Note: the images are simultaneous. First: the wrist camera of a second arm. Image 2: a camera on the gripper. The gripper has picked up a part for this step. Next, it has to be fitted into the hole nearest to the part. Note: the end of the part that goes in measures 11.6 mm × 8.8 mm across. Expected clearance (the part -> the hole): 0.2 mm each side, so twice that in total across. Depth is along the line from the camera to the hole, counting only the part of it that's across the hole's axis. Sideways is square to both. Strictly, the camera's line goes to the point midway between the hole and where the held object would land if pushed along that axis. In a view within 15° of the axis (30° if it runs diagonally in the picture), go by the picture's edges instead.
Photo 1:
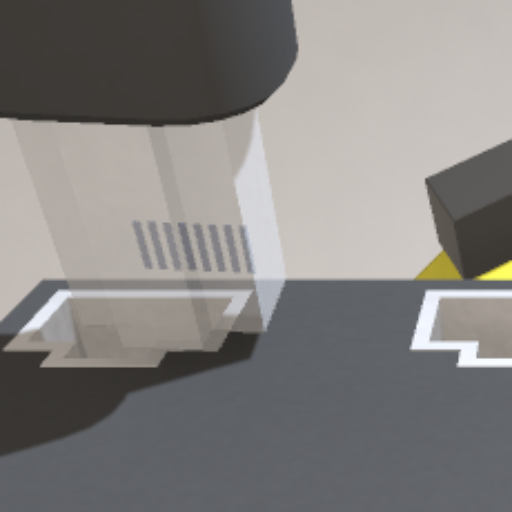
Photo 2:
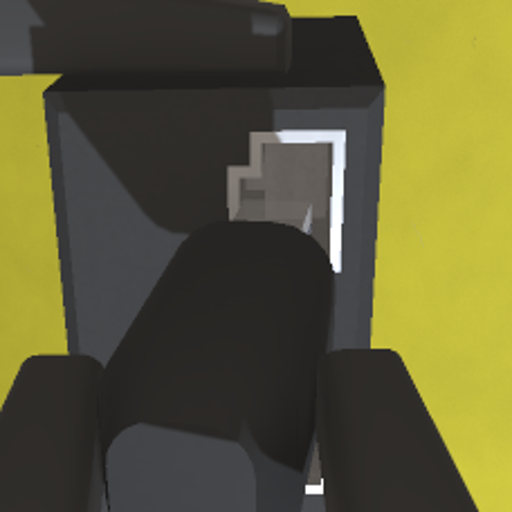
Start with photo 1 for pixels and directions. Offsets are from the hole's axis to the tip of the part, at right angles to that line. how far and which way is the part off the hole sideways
3.6 mm right
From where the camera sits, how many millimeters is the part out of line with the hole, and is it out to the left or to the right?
3.6 mm, to the right
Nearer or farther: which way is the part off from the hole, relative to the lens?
Nearer
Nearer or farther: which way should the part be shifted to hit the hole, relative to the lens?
Farther
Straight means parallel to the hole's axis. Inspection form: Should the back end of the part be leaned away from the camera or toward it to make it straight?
The back end should be leaned 7° away from the camera.
